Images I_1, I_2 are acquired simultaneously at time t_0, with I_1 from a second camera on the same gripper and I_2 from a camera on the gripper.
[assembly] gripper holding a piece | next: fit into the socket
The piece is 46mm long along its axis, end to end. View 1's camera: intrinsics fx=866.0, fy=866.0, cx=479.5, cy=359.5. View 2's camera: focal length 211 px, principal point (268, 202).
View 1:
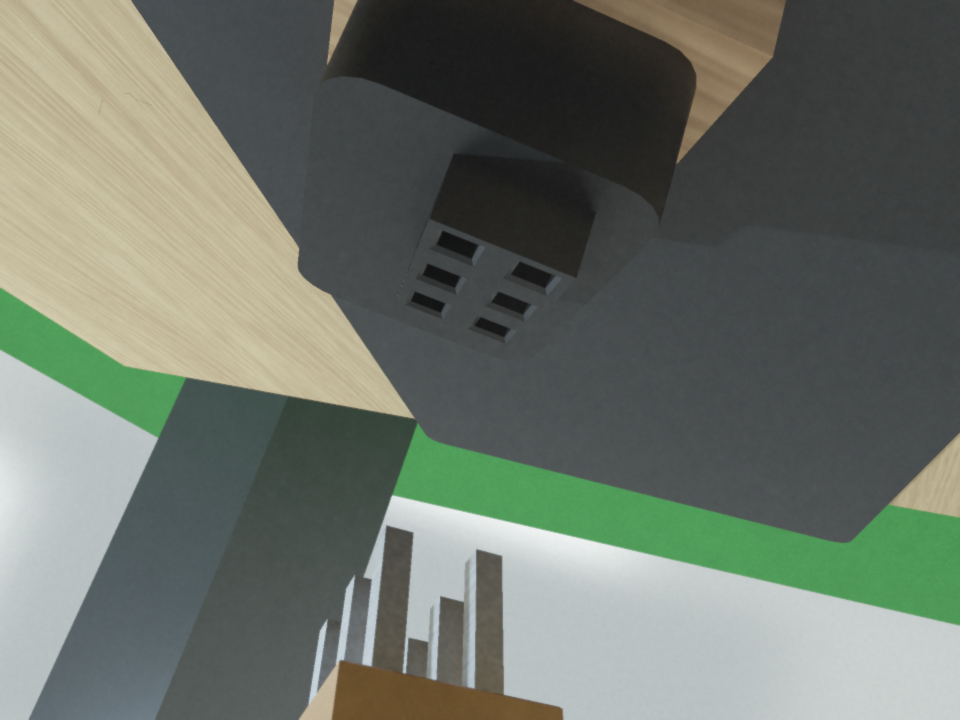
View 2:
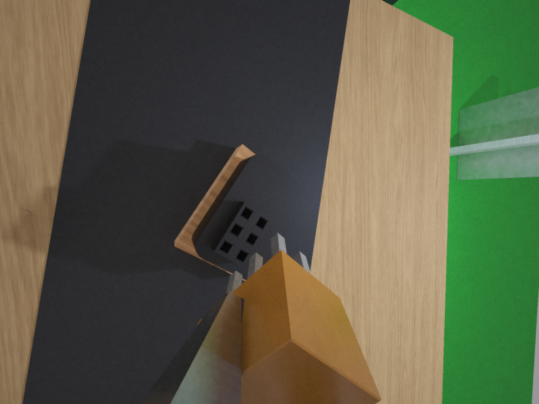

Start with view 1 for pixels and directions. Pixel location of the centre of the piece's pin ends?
(406, 595)
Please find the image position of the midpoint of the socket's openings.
(475, 292)
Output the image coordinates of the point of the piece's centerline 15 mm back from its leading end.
(397, 704)
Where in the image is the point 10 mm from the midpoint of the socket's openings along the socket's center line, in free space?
(456, 348)
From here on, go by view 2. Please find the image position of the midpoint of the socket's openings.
(244, 235)
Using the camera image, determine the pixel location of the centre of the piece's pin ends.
(267, 266)
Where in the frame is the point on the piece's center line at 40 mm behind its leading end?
(267, 381)
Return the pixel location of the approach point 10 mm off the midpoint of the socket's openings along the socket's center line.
(250, 238)
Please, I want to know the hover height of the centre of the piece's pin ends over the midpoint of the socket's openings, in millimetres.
48.0 mm
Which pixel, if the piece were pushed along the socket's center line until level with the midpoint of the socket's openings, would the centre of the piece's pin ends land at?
(234, 240)
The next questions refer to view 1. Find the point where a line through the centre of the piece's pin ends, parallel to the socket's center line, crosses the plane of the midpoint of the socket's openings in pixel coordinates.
(507, 287)
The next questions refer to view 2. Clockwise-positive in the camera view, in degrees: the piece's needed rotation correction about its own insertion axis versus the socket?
-6°
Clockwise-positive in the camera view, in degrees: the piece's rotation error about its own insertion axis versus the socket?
6°
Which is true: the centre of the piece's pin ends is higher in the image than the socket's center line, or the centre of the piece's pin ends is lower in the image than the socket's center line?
lower
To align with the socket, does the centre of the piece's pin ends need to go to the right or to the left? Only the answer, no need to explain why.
right
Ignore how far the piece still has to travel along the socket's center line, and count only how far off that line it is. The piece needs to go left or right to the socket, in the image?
Right
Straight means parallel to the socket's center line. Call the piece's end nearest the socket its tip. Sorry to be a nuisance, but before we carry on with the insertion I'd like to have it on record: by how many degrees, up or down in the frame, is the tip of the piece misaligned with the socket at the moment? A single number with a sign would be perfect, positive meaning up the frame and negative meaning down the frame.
+19°
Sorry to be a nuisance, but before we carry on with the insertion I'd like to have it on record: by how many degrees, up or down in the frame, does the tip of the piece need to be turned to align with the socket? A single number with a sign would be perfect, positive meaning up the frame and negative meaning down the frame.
-19°
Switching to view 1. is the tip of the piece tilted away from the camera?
yes
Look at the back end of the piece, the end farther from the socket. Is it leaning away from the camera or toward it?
Toward it
